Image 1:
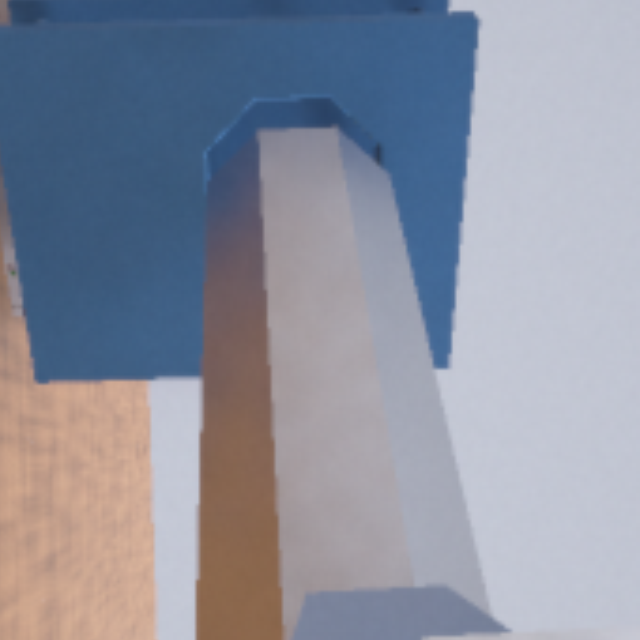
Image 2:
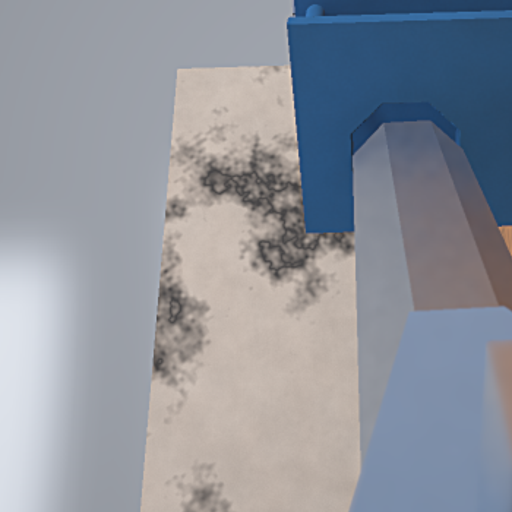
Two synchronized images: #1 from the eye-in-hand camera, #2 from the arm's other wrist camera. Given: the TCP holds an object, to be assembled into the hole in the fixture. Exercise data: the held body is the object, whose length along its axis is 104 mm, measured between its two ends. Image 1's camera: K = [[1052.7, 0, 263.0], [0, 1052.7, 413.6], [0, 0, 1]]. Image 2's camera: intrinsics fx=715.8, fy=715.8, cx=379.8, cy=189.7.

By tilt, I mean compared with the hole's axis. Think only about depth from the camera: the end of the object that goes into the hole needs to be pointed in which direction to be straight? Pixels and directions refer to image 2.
Toward the camera

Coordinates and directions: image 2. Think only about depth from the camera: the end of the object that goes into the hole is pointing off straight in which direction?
Away from the camera

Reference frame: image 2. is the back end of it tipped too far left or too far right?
right
